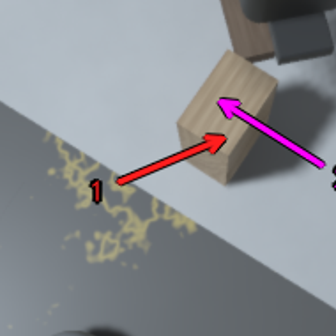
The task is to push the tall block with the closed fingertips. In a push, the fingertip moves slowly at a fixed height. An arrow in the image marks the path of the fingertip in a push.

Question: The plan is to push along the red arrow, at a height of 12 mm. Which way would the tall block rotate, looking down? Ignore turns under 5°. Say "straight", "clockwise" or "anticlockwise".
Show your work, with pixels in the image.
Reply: The push goes from [119, 181] to [222, 138].
In the image, it goes mostly right.
The center of mass is at [226, 124]. Projected to the push's height, it's at [225, 138].
The push's line passes through the center of mass.
Pushing right, through the center of mass, slides it with almost no turn.
Answer: straight
